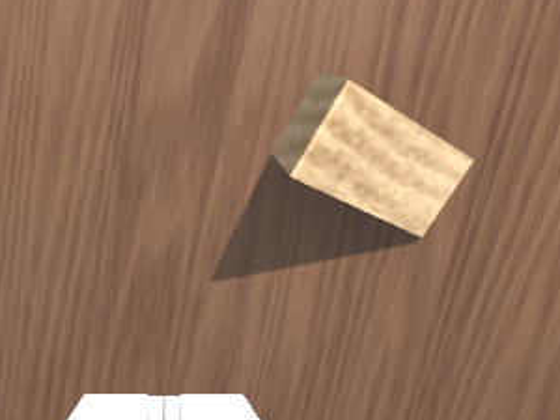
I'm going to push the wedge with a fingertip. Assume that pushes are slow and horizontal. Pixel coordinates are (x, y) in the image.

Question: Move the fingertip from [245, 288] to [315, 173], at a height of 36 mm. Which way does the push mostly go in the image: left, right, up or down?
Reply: up

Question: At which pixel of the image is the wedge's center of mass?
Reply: [359, 149]

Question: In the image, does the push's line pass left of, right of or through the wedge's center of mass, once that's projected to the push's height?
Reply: Left of it

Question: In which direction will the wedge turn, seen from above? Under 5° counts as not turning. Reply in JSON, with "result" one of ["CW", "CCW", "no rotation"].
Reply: {"result": "CW"}
